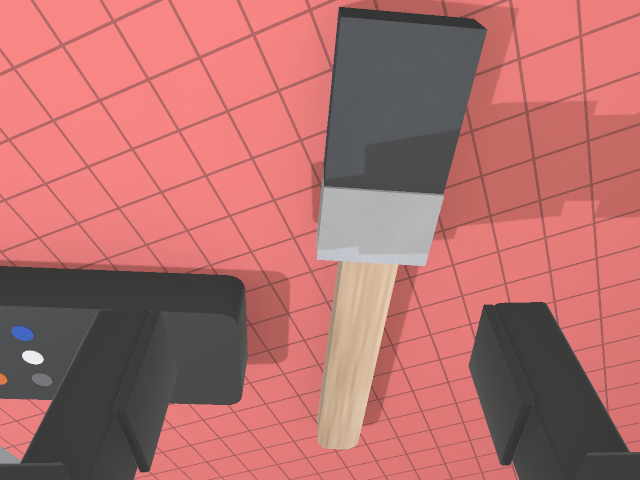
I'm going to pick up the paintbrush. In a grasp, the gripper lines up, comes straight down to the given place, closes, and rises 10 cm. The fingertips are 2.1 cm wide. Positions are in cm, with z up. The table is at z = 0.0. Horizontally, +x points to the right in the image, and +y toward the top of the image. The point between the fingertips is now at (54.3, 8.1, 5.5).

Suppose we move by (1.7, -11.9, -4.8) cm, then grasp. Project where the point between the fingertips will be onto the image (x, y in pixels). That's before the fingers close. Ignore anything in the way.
(357, 439)

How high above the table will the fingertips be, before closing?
0.7 cm

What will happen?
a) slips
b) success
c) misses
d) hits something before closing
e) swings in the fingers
b

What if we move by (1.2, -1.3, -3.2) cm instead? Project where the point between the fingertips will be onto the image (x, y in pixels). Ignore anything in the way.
(361, 288)

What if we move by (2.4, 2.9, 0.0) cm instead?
(443, 235)

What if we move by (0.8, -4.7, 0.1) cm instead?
(351, 452)

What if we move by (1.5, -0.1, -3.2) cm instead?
(374, 256)
